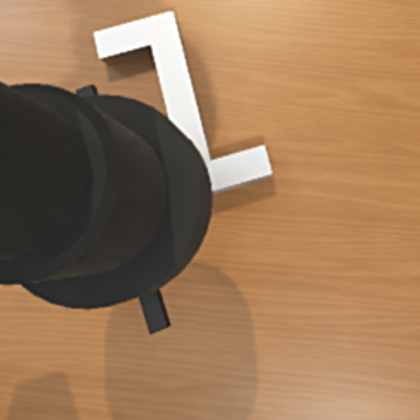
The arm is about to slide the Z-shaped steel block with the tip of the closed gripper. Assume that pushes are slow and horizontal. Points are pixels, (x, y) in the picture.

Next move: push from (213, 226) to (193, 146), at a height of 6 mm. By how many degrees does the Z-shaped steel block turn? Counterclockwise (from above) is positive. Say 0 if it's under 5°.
0
